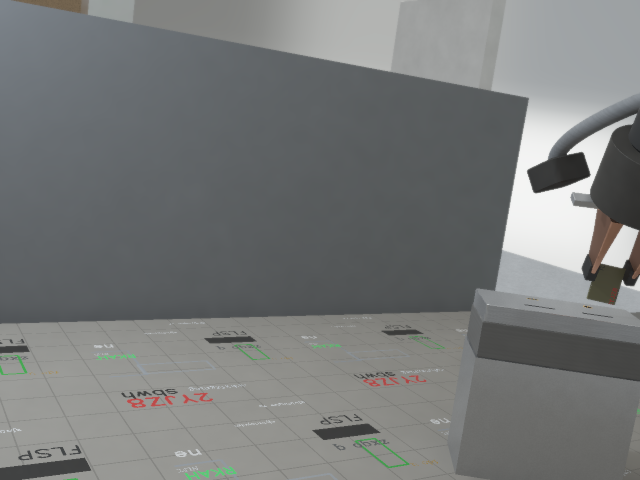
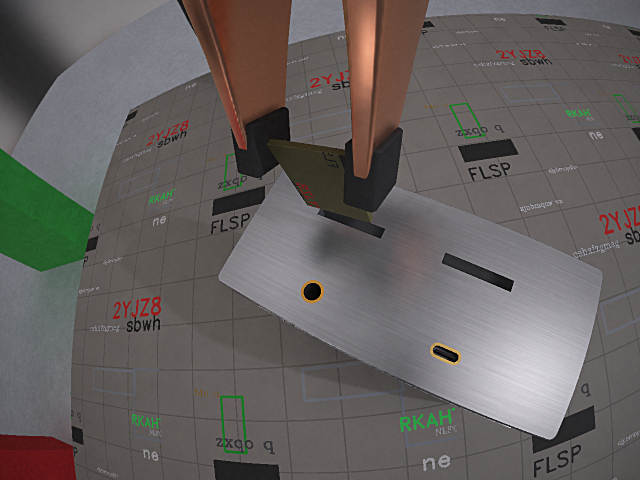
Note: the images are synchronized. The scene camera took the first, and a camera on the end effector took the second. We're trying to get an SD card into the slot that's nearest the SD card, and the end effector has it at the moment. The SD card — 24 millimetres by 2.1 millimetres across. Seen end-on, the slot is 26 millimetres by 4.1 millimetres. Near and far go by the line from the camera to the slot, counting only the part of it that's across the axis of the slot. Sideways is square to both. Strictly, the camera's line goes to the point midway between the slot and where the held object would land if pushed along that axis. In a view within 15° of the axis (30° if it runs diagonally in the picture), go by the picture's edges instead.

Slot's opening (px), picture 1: (597, 315)
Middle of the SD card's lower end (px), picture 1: (600, 301)
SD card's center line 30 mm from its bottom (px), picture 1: (610, 268)
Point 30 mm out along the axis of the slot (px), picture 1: (604, 280)
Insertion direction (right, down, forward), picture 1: [-0.13, 0.98, 0.16]
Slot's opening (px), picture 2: (350, 221)
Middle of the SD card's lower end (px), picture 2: (338, 211)
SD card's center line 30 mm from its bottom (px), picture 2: (307, 151)
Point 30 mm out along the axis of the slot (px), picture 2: (333, 172)
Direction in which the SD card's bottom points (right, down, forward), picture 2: [0.33, 0.42, 0.84]
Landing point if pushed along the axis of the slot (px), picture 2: (344, 226)
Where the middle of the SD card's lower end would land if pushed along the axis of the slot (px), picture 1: (597, 314)
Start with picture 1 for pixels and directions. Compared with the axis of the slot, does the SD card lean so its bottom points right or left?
Left
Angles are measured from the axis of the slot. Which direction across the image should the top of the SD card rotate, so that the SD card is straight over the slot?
Left
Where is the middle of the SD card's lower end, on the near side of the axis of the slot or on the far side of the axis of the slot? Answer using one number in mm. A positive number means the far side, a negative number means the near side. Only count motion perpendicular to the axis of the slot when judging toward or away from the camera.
+2.8
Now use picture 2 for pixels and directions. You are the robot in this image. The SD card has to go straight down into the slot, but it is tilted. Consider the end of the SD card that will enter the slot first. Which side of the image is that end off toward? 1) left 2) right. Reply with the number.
2
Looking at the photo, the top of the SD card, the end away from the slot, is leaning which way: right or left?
left
